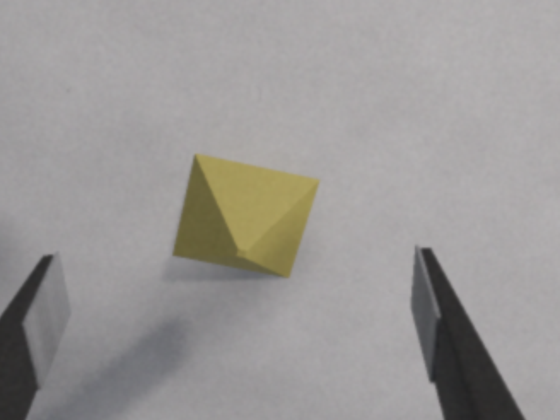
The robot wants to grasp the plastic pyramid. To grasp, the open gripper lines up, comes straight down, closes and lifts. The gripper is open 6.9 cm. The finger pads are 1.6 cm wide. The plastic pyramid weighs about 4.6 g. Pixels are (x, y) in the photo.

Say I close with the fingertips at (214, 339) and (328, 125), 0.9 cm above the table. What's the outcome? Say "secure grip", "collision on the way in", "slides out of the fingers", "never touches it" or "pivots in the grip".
slides out of the fingers
